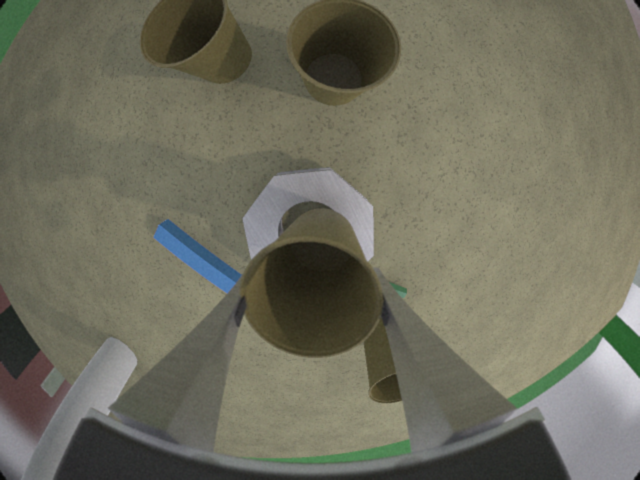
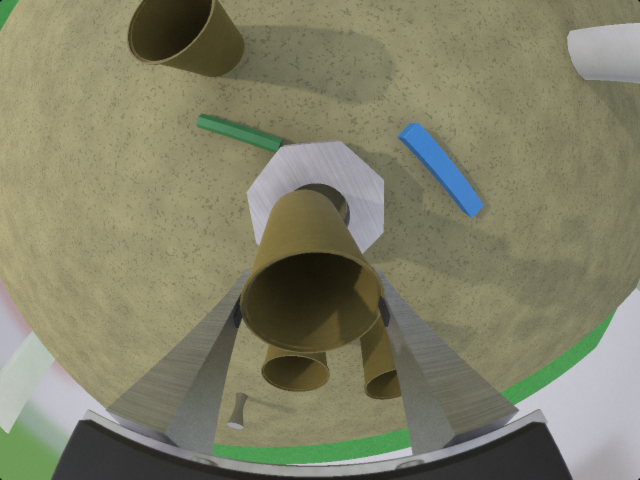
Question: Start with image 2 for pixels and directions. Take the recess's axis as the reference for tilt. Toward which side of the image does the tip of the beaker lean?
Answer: Left

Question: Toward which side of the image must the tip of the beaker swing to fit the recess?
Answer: Right

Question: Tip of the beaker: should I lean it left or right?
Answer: Right.

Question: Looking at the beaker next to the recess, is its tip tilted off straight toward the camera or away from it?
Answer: Its tip is tilted off toward the camera.

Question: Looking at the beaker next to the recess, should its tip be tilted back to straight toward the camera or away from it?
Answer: Its tip should be tilted back away from the camera.

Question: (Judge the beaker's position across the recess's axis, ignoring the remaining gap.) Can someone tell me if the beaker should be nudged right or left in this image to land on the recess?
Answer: It should be nudged right.
